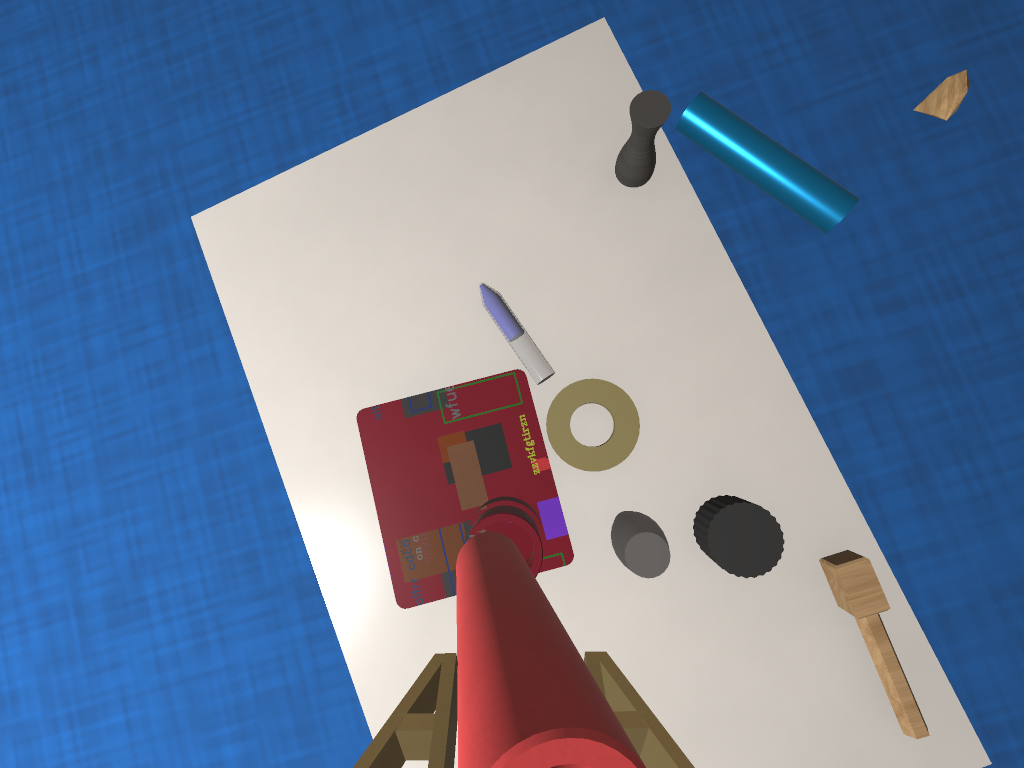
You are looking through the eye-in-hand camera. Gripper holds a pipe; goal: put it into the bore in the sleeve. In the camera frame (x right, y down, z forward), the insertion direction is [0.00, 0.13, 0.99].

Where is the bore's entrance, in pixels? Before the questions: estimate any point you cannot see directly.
(503,553)
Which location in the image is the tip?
(489,565)
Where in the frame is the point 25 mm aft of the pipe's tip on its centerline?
(495,587)
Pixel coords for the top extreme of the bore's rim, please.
(503,521)
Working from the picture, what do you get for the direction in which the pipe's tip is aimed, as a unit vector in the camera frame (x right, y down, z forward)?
[-0.12, 0.12, 0.98]
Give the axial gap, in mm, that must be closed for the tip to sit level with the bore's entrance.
Hard to tell when looking along the axis: probably 6 to 26 mm. A look from the side would settle it.
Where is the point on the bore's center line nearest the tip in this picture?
(502,561)
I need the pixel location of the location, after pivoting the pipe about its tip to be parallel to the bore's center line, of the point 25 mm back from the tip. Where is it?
(484,586)
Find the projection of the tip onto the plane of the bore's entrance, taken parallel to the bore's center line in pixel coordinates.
(491,557)
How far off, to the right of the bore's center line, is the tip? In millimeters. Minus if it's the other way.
-5
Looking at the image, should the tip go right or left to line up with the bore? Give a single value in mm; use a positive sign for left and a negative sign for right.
-5
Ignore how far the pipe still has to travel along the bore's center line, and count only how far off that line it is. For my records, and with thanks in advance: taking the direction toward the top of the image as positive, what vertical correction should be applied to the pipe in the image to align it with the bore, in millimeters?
+1 mm
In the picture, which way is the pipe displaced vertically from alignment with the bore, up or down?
Down
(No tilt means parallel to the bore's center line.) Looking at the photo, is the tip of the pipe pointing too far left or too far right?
It's pointing too far left.
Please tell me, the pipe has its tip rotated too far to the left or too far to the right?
Too far to the left.
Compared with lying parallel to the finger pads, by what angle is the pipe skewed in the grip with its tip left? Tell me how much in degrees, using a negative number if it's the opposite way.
8
